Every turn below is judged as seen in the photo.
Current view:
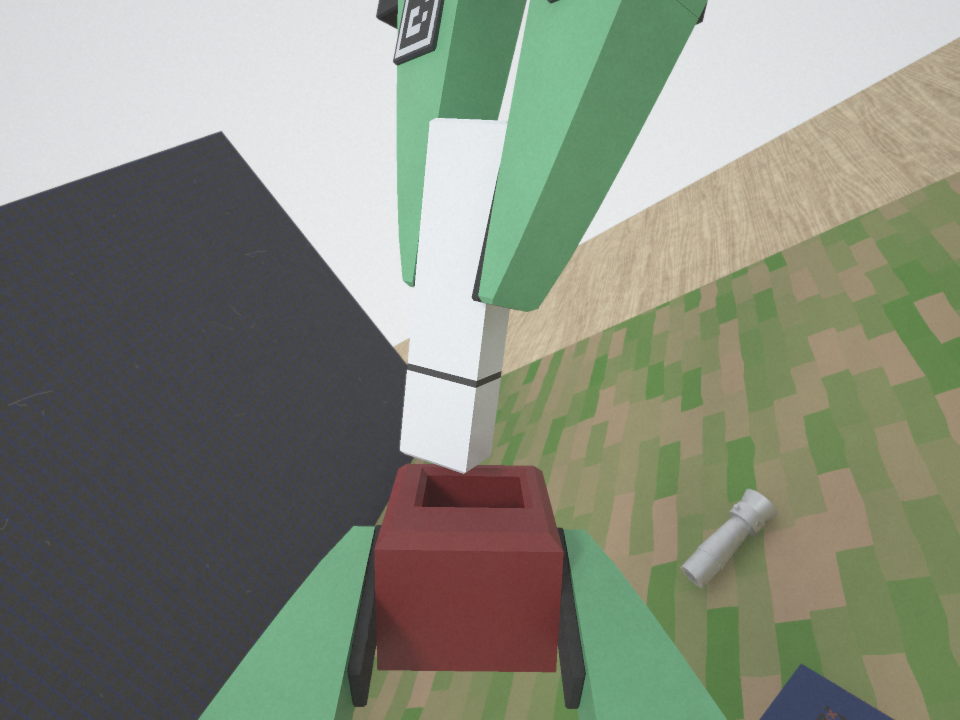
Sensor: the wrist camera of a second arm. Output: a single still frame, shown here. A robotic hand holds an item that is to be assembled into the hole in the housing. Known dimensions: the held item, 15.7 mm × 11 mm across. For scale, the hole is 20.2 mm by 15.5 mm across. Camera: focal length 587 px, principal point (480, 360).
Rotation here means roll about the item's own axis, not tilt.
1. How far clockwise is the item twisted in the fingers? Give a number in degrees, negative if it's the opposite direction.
-27
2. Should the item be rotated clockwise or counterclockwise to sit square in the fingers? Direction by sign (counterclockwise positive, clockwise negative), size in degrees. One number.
-27
